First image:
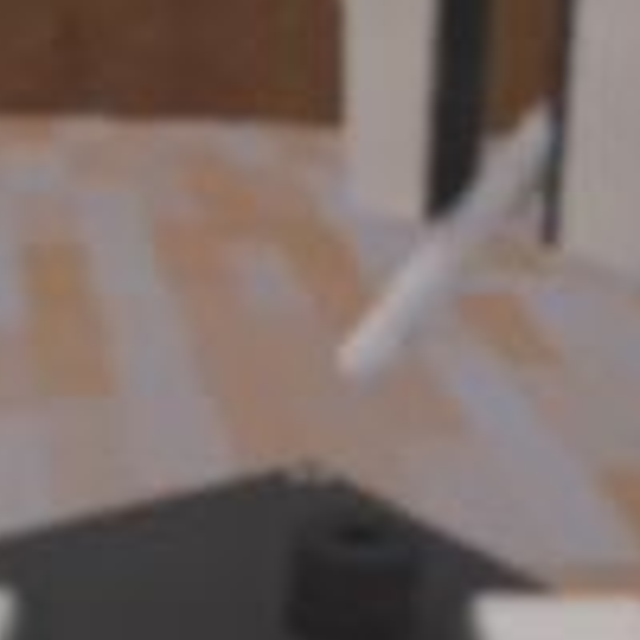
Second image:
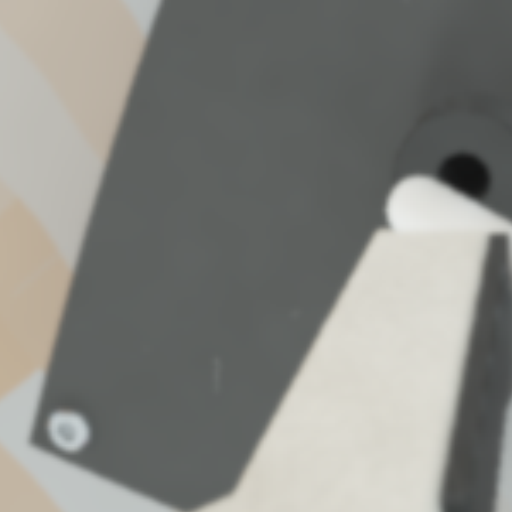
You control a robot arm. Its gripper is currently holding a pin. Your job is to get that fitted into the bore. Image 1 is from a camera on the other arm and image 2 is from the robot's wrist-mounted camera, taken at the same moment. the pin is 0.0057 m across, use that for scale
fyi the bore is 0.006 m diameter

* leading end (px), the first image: (362, 368)
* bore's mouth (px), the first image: (360, 534)
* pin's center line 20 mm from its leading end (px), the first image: (465, 239)
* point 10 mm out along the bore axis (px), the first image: (368, 450)
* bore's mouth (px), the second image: (463, 179)
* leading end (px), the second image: (416, 206)
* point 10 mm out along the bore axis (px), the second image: (453, 201)
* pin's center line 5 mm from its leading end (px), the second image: (440, 221)
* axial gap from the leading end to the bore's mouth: 18.6 mm
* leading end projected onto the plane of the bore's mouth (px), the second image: (440, 165)
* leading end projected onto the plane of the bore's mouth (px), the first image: (346, 524)

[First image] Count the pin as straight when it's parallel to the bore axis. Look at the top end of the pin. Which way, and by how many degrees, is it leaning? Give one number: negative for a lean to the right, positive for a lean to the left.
-28°

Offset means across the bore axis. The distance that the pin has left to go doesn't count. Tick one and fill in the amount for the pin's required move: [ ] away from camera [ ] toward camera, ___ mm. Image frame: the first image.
Toward camera, 2.4 mm

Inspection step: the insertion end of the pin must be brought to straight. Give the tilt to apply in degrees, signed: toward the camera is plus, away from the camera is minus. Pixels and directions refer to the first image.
17°

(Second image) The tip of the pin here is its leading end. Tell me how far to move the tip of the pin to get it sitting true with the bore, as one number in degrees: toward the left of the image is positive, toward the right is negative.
-32°

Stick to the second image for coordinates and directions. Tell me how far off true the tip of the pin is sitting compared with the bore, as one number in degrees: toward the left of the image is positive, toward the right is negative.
32°
